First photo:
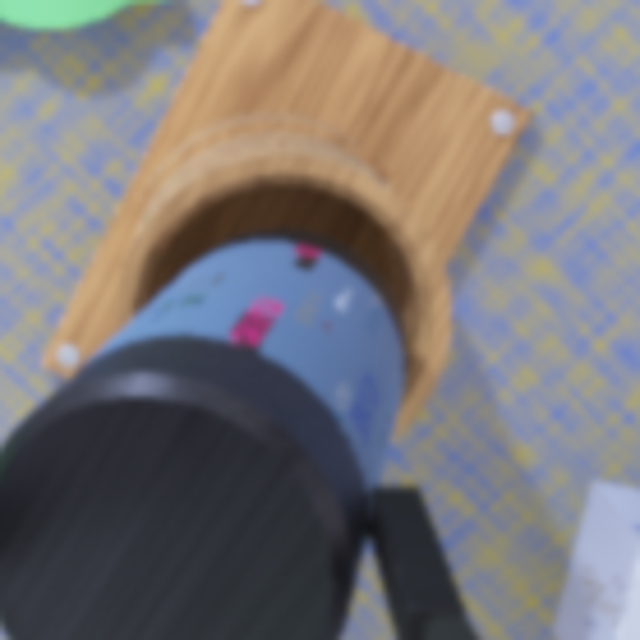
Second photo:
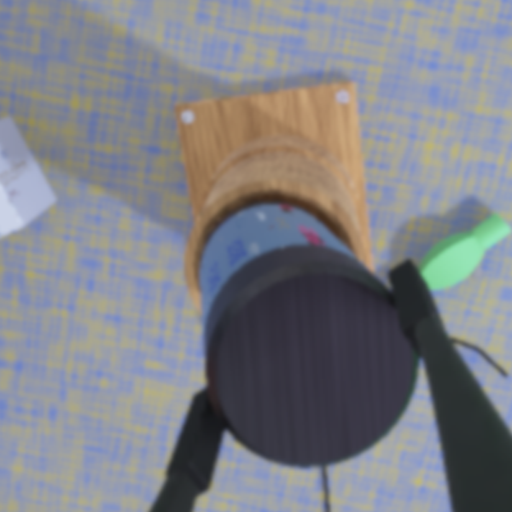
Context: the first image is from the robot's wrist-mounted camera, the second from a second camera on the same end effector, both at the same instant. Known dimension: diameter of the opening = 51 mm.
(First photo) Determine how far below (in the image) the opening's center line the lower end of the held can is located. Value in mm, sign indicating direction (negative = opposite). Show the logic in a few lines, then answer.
Leading end at (284, 347), opening at (281, 322)
Gap along the axis ≈ 4.2 mm
Pushed straight in, it lands at (283, 341)
Its miss has a component of 19.6 px down in the image
Scale that way ≈ 5.27 px/mm
Offset = 19.6 / 5.27 = 3.7 mm
So: 3.7
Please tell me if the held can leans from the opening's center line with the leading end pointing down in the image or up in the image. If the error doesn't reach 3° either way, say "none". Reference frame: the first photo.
none
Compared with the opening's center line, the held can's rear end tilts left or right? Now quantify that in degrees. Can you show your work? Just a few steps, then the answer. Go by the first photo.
Leading end at (284, 347)
50 mm back along its center line: (232, 435)
If it were straight, that would be at (300, 433)
The difference has a component of 68.3 px left
At about 6.91 px/mm, that's 68.3 / 6.91 = 9.9 mm
Its rear end leans asin(9.9 / 50) = 11° that way, so its leading end points right
So: 11° left
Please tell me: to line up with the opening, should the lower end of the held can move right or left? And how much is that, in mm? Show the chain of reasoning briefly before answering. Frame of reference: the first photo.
Leading end at (284, 347), opening at (281, 322)
Gap along the axis ≈ 4.2 mm
Pushed straight in, it lands at (283, 341)
Its miss has a component of 2.2 px right
Scale that way ≈ 5.45 px/mm
Offset = 2.2 / 5.45 = 0.4 mm
So: 0.4 mm left
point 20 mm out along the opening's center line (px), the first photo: (287, 349)
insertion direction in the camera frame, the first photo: [0.06, -0.22, 0.97]
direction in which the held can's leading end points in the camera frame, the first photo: [0.26, -0.23, 0.94]
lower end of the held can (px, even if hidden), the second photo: (266, 264)
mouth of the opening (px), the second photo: (274, 268)
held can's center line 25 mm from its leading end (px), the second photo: (275, 283)
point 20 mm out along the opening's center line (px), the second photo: (272, 291)
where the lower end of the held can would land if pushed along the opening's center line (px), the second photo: (267, 260)
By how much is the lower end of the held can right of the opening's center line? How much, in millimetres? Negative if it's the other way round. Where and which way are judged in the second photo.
-2.8
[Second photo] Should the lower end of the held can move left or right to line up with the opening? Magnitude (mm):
2.8 mm right
